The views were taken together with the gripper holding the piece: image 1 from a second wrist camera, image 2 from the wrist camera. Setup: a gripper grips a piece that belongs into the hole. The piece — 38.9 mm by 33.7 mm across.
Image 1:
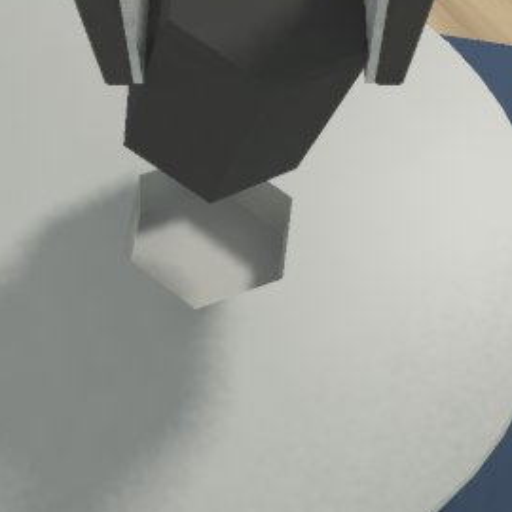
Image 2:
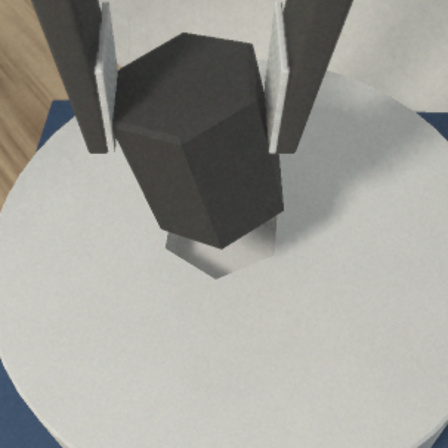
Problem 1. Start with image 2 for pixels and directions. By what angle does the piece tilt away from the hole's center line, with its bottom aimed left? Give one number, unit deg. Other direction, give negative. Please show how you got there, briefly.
Bottom at (221, 195)
30 mm back along its center line: (194, 117)
If it were straight, that would be at (215, 121)
The difference has a component of 21.0 px left
At about 4.14 px/mm, that's 21.0 / 4.14 = 5.1 mm
Its tail end leans asin(5.1 / 30) = 10° that way, so its bottom points right
Answer: -10
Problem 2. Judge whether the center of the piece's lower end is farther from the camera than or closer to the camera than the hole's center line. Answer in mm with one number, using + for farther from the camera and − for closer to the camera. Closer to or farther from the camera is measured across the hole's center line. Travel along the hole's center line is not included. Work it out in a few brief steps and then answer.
Image 2: bottom at (221, 195), hole at (222, 225)
Image 1: bottom at (212, 115), hole at (209, 225)
Let g be the gap along the axis, d the offset away from image 2's camera, and s the offset to the right in image 2
s ≈ 0.6 mm
In image 2 it looks 8.4 mm out along the axis: 0.56 g + 0.83 d = 8.4
In image 1 it looks 21.3 mm out along the axis: 0.46 g - 0.88 d - 0.1 s = 21.3
Solving: g = 28.7 mm, d = -9.3 mm
Answer: -9.3
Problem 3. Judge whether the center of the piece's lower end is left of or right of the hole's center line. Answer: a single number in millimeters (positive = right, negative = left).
0.6
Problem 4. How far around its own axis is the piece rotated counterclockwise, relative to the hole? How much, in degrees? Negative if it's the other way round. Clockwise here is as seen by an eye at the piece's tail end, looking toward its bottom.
7
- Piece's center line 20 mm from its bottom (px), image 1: (236, 61)
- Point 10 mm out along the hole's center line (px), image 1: (211, 203)
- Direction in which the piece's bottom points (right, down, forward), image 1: [-0.25, 0.42, 0.87]
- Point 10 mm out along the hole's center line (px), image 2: (220, 207)
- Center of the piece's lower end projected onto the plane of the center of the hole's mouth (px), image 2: (226, 249)
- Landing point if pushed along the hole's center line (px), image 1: (205, 188)
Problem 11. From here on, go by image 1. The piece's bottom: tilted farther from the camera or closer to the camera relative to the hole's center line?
Farther
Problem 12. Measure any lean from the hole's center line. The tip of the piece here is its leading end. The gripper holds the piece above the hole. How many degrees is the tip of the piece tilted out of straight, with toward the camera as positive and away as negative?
-4°
